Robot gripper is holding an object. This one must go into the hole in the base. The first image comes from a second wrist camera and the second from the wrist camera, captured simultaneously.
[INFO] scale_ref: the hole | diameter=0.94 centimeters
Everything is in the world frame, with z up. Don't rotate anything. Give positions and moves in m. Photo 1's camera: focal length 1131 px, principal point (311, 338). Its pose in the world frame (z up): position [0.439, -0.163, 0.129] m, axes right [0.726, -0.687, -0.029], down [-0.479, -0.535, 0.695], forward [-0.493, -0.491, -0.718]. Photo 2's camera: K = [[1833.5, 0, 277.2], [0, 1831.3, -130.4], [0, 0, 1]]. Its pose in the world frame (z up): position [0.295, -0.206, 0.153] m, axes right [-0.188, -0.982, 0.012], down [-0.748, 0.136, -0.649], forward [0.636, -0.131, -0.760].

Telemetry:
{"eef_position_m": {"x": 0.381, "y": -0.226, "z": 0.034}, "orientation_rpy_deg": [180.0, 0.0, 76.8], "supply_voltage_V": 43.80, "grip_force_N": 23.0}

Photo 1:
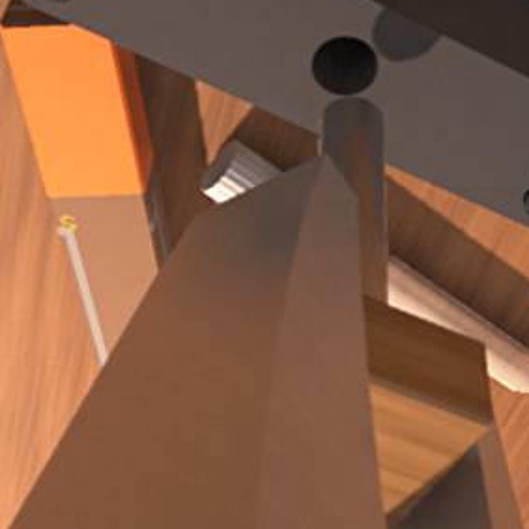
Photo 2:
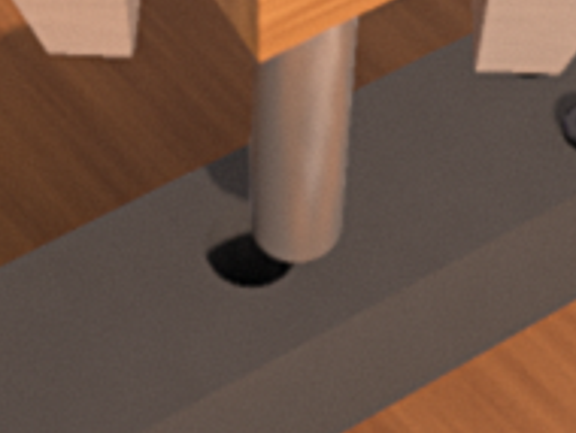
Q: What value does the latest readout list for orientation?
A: [180.0, 0.0, 76.8]
